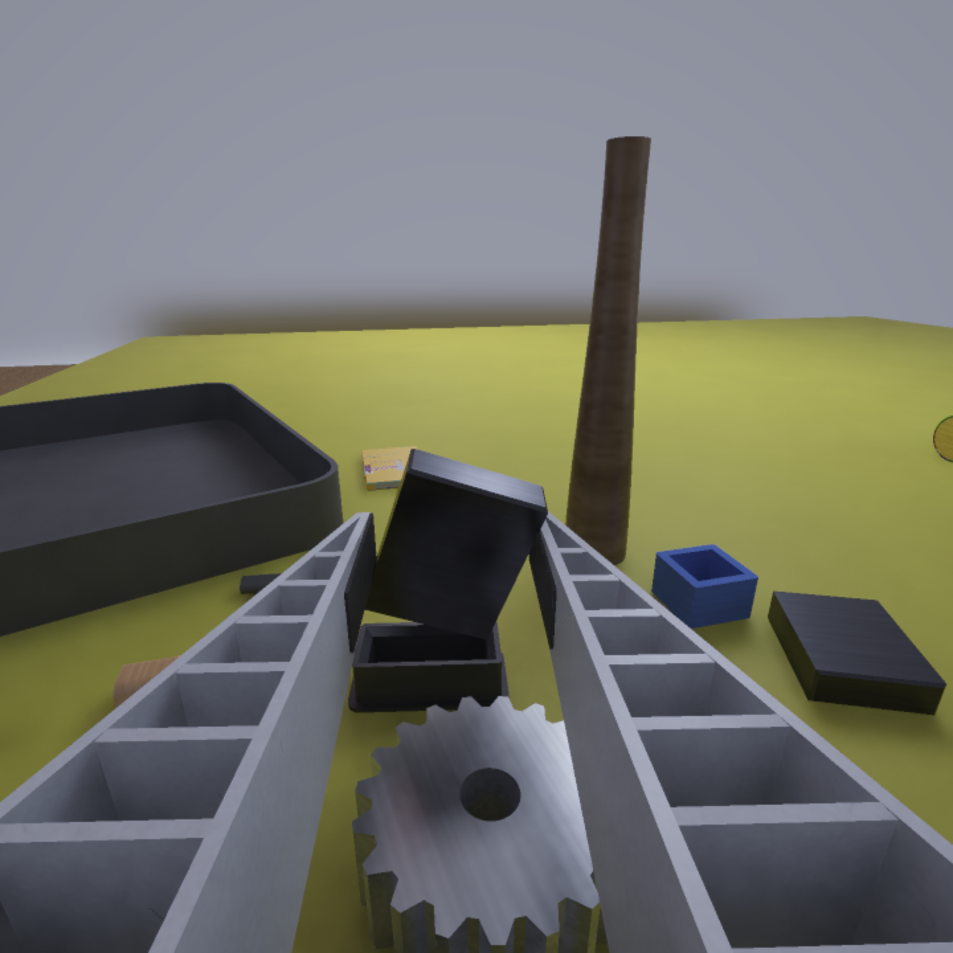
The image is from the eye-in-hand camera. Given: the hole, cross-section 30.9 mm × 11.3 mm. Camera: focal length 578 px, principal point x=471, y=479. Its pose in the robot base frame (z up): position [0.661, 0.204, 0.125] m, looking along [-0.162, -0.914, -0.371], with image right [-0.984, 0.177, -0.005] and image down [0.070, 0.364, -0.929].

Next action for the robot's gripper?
Swing the grasped piece's back end 18° to the left and 10° further from the camera, pivoting on its lower end. Shift the grasped piece 11.7 mm further from the camera. Then push it straight in.
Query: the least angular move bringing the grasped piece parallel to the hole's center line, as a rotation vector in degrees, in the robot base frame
[11, 17, 0]
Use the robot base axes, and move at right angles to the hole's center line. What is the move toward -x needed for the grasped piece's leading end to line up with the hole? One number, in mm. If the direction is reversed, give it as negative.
+1.2
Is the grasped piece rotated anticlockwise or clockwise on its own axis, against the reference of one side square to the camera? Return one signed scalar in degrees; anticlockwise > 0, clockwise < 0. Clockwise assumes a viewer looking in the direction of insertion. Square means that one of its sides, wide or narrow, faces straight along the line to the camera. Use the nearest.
+11
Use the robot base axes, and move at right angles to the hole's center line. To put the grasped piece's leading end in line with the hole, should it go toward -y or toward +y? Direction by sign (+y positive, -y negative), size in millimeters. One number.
-11.6
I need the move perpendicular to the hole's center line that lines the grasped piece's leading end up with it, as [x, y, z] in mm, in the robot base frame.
[-1.2, -11.6, 0.0]
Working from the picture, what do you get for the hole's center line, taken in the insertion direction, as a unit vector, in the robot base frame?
[0.00, 0.00, -1.00]
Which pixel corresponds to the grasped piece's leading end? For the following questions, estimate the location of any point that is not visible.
x=426, y=611
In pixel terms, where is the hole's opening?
x=428, y=642
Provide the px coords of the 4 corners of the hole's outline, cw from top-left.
x=372, y=630, x=485, y=627, x=488, y=654, x=366, y=657
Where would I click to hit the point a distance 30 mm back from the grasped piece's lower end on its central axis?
x=466, y=510
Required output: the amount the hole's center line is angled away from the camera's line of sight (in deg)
53°
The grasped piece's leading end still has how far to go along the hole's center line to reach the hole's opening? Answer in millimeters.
17.5 mm
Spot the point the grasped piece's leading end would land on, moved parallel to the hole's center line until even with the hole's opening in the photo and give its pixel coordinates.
x=428, y=672
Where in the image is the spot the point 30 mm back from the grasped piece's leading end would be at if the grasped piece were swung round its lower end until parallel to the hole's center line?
x=421, y=494
